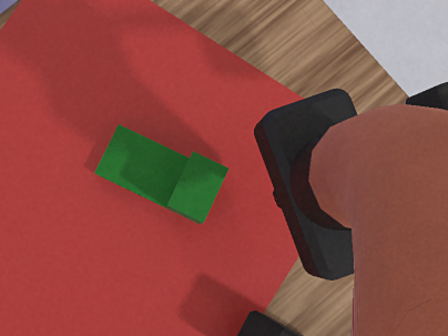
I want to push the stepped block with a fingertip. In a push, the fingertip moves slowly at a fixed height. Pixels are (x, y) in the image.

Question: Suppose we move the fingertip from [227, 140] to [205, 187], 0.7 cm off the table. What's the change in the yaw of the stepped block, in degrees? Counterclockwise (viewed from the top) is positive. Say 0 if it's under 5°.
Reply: -28

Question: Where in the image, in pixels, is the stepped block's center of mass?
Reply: [178, 181]
